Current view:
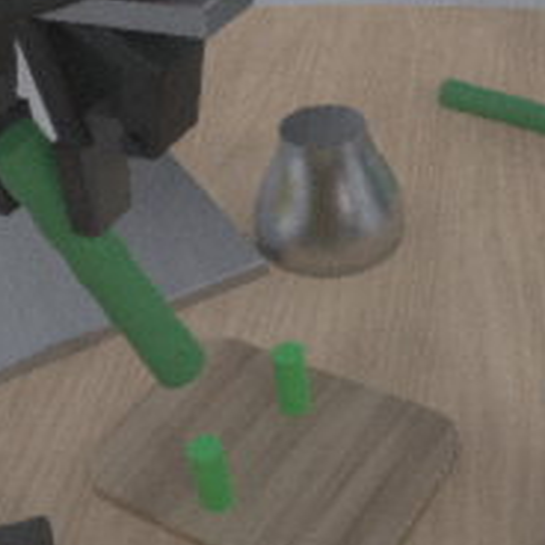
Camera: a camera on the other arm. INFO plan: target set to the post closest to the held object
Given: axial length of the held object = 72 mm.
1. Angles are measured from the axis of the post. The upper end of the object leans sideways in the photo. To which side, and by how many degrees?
Left, 19°
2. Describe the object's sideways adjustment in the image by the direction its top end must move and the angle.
Right, 19°
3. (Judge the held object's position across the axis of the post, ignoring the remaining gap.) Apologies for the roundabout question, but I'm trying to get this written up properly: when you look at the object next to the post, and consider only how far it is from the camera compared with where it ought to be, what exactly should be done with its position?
Move it closer to the camera
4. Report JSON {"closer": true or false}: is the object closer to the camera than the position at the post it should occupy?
{"closer": false}
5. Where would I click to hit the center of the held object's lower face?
[182, 367]
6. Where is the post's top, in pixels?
[204, 447]
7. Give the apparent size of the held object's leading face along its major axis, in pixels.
56 px
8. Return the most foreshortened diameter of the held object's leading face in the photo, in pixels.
34 px
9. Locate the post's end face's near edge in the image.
[207, 461]
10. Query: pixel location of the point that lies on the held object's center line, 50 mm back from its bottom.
[69, 218]
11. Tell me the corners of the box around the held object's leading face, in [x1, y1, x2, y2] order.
[157, 346, 206, 390]
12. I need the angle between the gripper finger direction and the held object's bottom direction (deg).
20 deg
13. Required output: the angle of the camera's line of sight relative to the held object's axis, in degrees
52 deg
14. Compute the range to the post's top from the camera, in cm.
25.4 cm
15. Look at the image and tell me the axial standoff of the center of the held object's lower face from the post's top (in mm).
25.1 mm
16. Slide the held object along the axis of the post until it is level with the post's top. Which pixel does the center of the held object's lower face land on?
[198, 438]
